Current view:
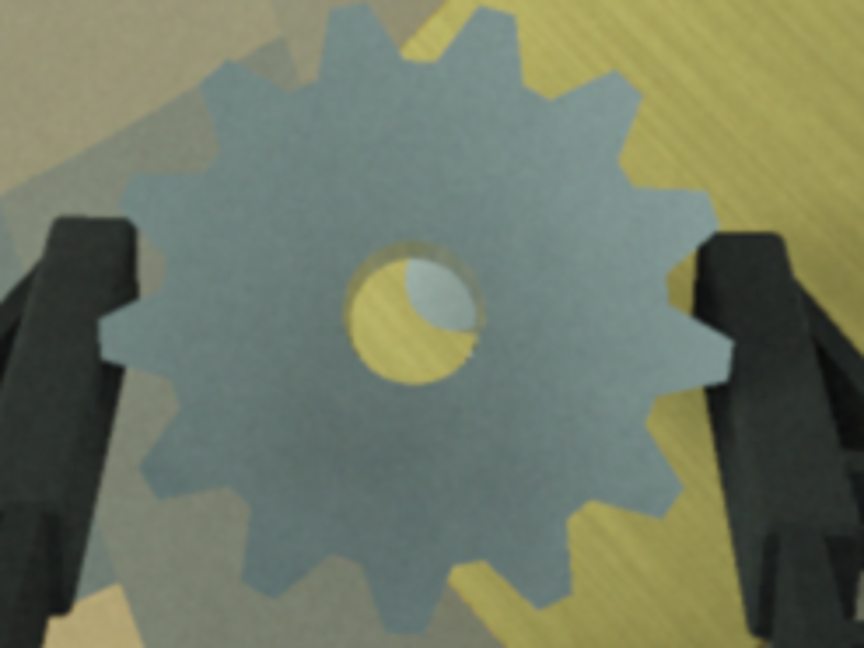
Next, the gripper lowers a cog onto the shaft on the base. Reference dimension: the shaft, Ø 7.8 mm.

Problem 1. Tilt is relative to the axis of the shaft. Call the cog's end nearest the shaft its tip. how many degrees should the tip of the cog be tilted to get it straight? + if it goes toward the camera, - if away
+19°
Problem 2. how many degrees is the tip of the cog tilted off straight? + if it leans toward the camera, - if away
-19°
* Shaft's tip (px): (454, 278)
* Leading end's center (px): (413, 322)
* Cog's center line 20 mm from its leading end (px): (413, 313)
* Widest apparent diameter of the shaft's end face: 104 px
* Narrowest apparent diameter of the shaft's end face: 98 px
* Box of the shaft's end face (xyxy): [406, 226, 504, 330]
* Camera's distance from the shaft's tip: 19.8 cm
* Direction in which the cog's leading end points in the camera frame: [0.05, 0.13, 0.99]
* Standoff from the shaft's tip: 8.7 mm
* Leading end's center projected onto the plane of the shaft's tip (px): (451, 329)
